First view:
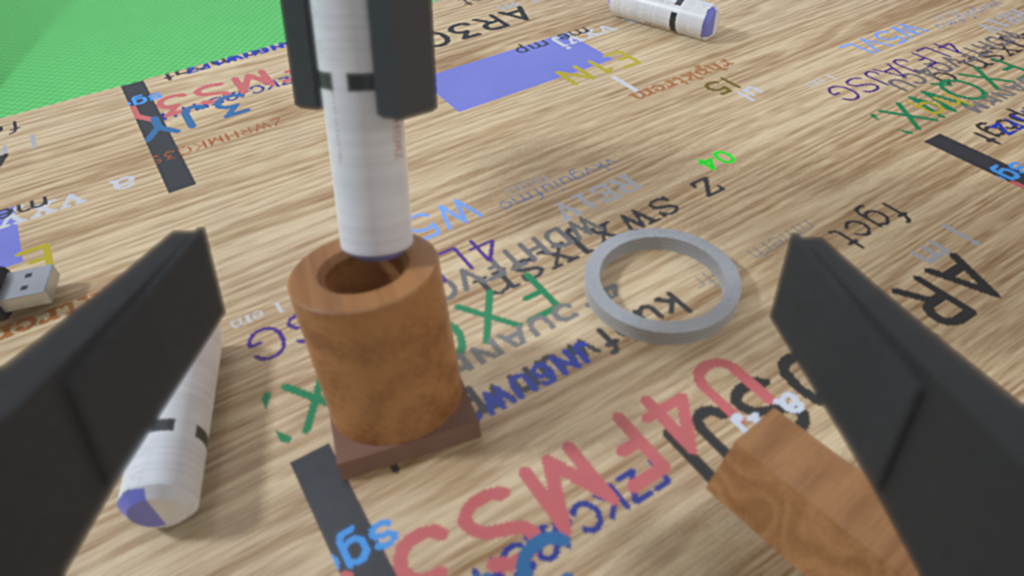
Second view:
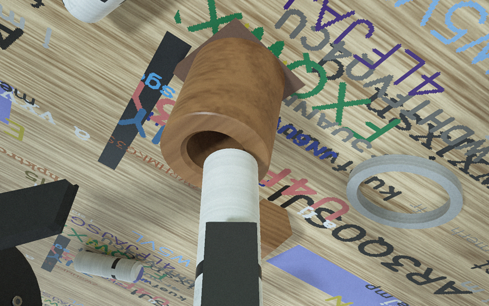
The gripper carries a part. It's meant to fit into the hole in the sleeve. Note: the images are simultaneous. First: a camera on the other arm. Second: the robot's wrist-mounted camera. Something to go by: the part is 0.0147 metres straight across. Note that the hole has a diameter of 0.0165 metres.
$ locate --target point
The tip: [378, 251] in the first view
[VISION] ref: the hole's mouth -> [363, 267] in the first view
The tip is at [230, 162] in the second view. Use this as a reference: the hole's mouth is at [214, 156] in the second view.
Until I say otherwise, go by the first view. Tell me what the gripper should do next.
Swing the part's tail end 7° left and 7° to the near side, pivoting on its tip. Move the part 3.7 mm left and 3.2 mm to the near side. Then push it straight in.
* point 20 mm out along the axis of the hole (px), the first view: [340, 178]
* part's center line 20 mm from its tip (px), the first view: [368, 156]
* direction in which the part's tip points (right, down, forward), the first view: [0.01, 0.90, 0.43]
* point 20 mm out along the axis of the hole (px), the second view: [196, 213]
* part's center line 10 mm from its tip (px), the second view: [230, 190]
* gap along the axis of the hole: 1.1 mm
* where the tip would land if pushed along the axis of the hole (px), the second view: [231, 159]
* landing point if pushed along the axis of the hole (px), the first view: [379, 255]
